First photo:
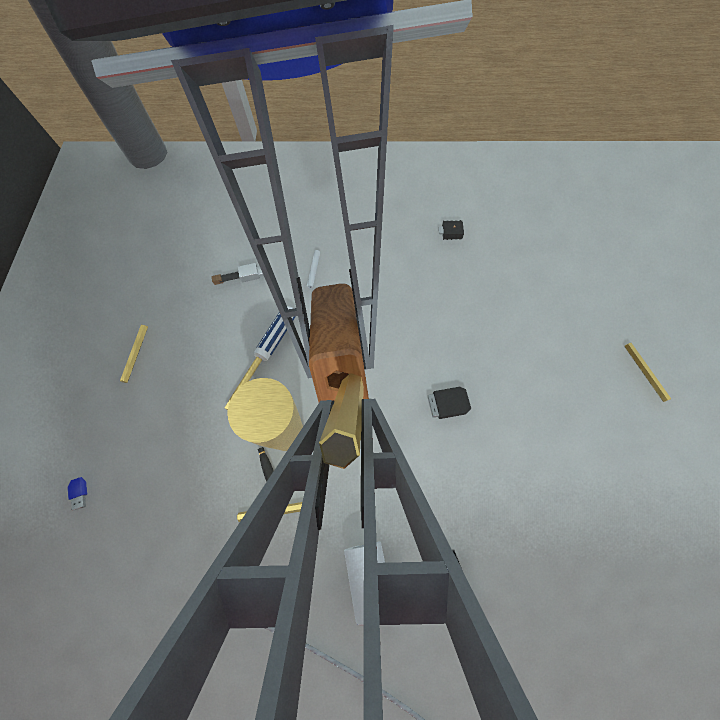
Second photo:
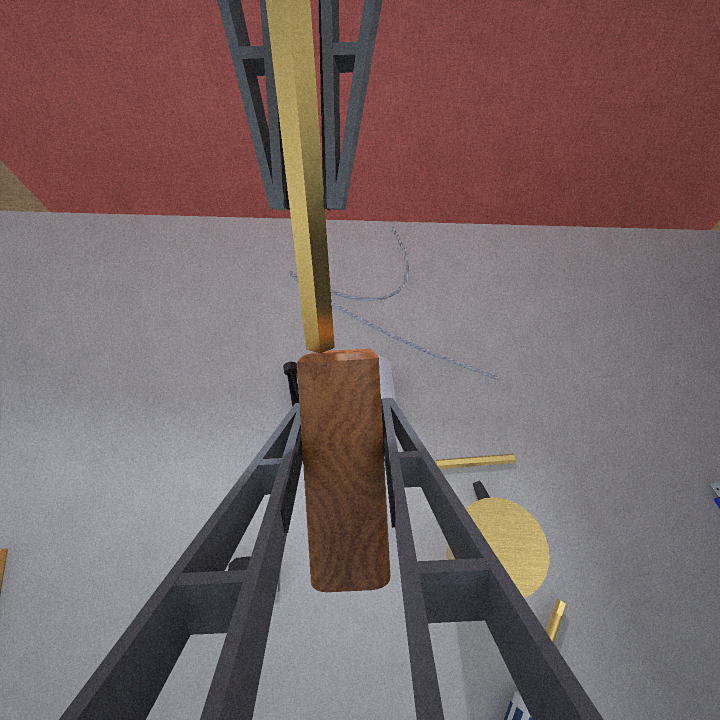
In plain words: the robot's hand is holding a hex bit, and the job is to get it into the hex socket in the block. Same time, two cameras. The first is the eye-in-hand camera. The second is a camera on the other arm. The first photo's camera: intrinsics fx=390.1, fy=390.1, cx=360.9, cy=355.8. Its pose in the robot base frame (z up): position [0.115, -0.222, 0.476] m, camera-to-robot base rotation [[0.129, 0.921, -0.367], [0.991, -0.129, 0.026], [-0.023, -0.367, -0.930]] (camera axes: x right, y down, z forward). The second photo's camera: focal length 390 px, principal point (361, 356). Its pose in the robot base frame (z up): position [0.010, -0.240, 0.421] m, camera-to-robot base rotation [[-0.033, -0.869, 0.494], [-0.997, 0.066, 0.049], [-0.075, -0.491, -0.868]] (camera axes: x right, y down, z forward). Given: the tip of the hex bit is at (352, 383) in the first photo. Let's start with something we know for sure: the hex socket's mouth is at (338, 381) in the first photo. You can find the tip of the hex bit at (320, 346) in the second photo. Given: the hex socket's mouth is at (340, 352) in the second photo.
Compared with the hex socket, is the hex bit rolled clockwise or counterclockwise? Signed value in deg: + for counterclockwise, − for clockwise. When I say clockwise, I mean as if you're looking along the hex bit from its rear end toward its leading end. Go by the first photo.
4
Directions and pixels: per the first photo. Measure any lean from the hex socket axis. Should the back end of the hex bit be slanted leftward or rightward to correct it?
It should be slanted rightward.
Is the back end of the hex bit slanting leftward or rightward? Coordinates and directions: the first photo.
It slants leftward.
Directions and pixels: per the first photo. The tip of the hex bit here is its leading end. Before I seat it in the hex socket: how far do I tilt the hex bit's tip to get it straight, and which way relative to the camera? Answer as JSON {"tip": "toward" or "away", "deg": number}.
{"tip": "toward", "deg": 29}
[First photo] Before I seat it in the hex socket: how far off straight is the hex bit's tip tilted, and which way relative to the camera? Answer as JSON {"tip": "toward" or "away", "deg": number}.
{"tip": "away", "deg": 29}
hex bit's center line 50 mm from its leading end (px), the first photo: (345, 418)
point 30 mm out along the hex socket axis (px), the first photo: (341, 437)
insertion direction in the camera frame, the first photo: [-0.08, -0.58, 0.81]
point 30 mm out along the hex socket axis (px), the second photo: (334, 245)
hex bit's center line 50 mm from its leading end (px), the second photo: (302, 146)
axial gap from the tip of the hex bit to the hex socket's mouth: 2.1 mm
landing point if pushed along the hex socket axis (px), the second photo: (321, 353)
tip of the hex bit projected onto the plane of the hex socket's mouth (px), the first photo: (352, 380)
